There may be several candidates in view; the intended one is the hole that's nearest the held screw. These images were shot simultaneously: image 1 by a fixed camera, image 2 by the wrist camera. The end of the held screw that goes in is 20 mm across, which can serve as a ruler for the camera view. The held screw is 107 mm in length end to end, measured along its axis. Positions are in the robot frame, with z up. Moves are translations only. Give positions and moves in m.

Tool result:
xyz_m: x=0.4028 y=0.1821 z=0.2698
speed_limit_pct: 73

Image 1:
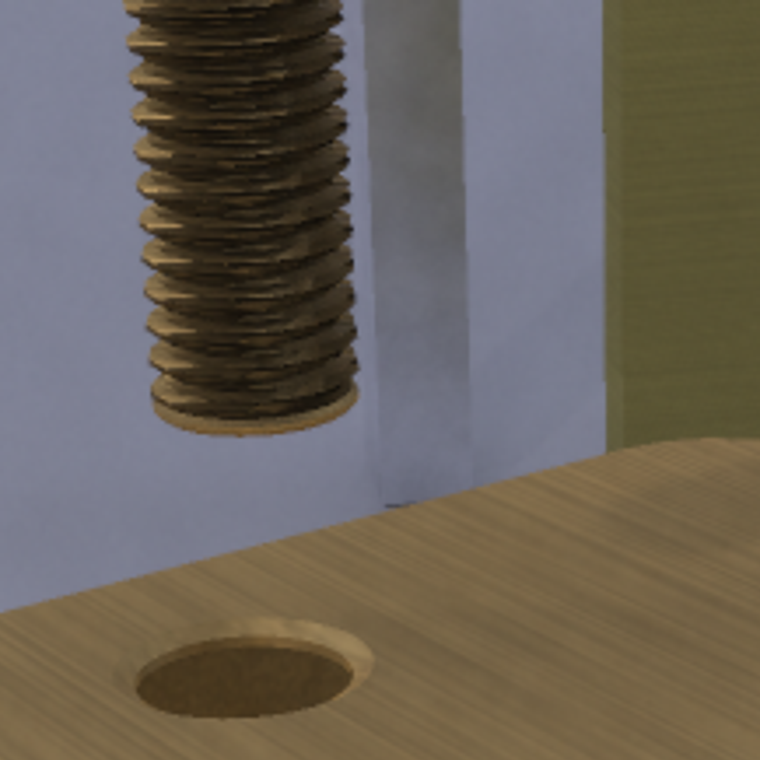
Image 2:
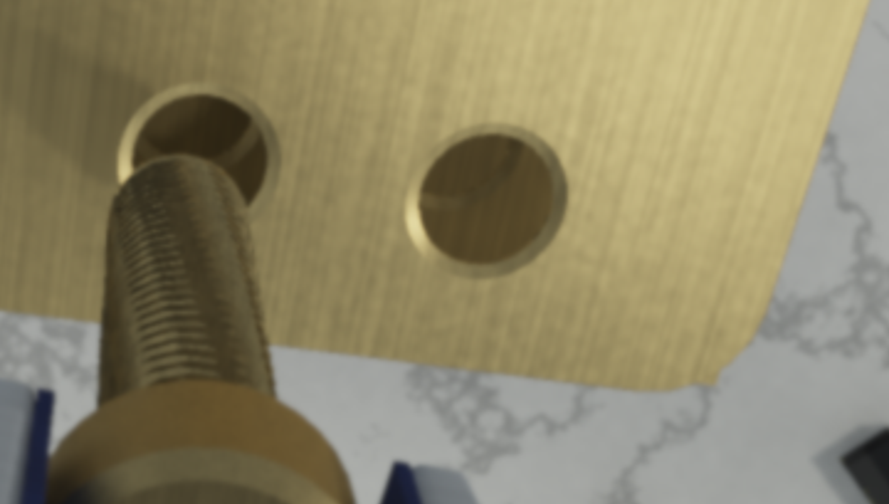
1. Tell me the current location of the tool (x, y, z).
x=0.4028 y=0.1821 z=0.2698
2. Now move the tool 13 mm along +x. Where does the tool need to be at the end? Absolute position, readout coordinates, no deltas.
x=0.4158 y=0.1821 z=0.2698
